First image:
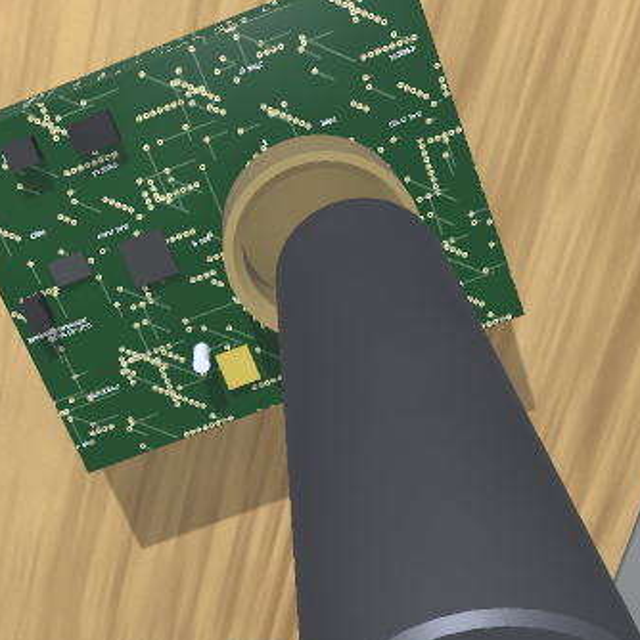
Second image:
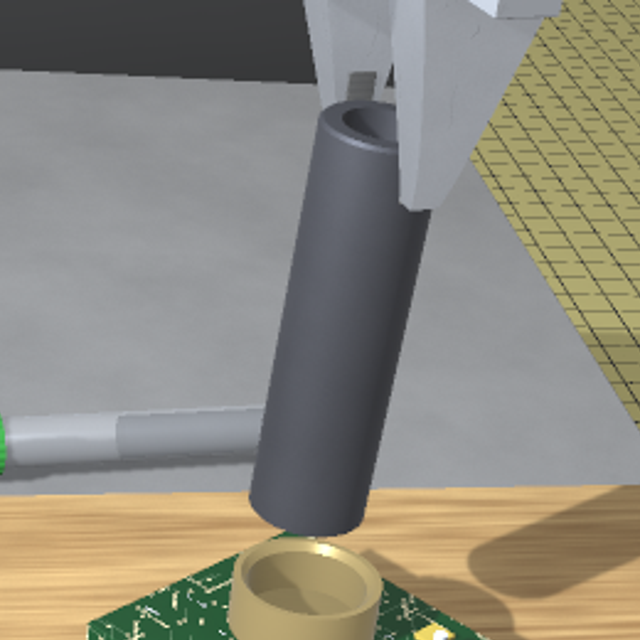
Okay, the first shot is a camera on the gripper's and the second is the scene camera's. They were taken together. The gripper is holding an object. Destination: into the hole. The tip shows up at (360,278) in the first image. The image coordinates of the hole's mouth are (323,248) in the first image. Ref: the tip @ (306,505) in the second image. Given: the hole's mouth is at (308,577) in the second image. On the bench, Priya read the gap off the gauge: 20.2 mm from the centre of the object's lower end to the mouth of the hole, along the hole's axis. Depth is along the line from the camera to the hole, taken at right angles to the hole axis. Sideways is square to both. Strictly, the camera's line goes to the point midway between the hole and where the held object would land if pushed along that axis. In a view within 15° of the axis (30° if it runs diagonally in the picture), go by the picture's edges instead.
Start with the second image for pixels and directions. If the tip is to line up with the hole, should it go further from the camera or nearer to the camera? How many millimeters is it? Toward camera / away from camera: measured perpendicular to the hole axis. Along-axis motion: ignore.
nearer, 3.4 mm
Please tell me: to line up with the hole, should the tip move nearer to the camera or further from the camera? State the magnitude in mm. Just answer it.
nearer, 3.4 mm
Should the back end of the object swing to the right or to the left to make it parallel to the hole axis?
left
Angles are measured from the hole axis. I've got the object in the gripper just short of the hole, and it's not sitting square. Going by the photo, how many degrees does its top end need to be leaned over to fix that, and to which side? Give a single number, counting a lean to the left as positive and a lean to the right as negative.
2.8°
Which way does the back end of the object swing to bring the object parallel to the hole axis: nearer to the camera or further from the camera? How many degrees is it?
further, 0.7 degrees
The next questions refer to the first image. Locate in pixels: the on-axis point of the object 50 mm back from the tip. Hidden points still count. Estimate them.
(399,419)
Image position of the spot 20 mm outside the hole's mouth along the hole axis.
(335,283)
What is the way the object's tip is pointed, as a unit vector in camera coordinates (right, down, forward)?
[0.01, -0.32, 0.95]
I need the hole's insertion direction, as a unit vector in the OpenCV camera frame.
[-0.02, -0.29, 0.96]
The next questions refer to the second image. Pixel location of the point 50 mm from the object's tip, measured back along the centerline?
(340,337)
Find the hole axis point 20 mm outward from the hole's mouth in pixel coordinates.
(317,513)
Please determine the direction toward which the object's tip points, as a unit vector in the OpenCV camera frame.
[-0.14, 0.82, 0.56]
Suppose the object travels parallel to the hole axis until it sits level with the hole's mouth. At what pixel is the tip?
(297,568)
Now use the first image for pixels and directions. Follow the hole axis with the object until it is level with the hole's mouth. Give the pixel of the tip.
(346,244)
